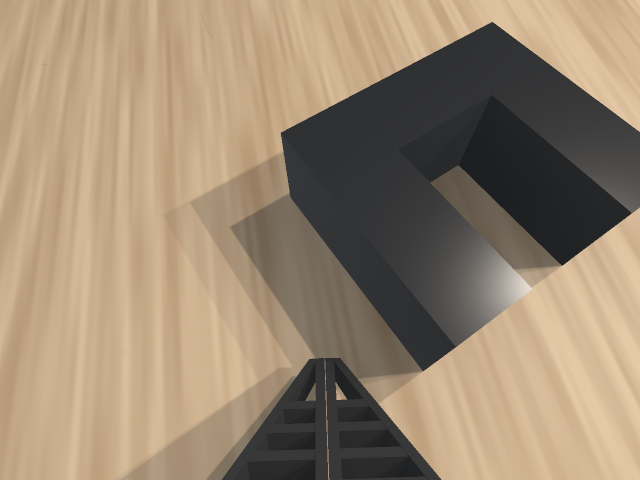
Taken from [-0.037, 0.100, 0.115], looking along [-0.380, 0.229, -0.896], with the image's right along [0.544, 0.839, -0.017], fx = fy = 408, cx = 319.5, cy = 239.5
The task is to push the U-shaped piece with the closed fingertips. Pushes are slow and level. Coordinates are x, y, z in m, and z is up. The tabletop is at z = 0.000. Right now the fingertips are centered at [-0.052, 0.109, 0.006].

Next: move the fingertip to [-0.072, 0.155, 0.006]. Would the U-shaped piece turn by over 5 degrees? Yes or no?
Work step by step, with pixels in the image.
The push goes from [325, 367] to [417, 223].
In the image, it goes mostly up.
The center of mass is at [449, 175]. Projected to the push's height, it's at [441, 192].
The push's line passes through the center of mass.
Pushing up, through the center of mass, slides it with almost no turn.
Answer: No

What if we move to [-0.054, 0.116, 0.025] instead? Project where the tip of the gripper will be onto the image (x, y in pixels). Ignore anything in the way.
[349, 328]

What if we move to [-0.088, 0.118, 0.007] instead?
[287, 244]
